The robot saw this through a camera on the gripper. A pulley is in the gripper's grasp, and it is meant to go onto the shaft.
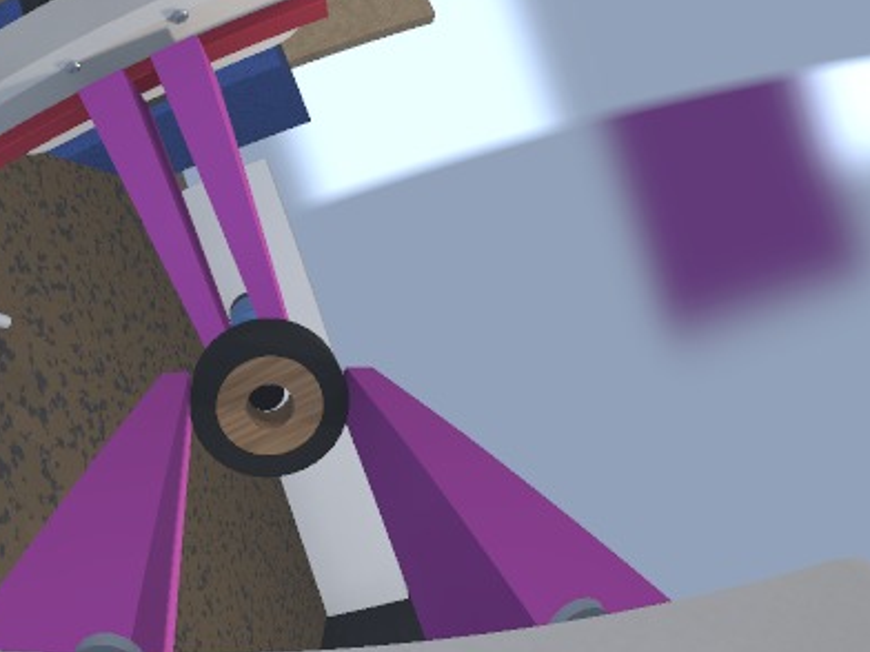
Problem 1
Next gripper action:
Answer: Shift the pulley 2 mm to the far side. Then push it straight on.
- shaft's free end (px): (265, 393)
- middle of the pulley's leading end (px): (267, 389)
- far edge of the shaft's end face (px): (269, 410)
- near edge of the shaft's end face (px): (262, 375)
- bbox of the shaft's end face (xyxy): [247, 375, 284, 410]
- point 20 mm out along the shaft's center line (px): (272, 426)
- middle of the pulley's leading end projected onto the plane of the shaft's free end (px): (266, 385)
